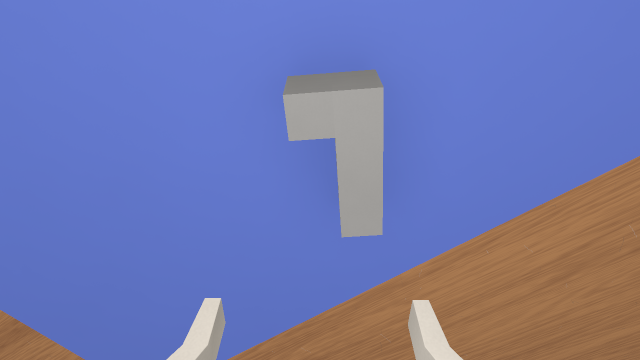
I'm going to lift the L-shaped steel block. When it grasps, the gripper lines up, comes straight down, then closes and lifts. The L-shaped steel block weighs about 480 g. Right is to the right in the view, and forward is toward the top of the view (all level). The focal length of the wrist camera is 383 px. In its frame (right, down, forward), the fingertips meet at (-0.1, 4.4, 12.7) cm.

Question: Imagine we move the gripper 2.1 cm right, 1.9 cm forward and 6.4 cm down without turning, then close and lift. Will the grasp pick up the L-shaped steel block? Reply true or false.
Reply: false

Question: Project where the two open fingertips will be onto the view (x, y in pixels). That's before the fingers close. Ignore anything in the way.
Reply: (295, 166) and (433, 167)

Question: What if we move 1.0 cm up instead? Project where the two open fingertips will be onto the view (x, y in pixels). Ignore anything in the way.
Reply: (216, 337) and (416, 338)

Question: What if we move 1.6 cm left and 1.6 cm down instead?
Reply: (190, 275) and (358, 276)
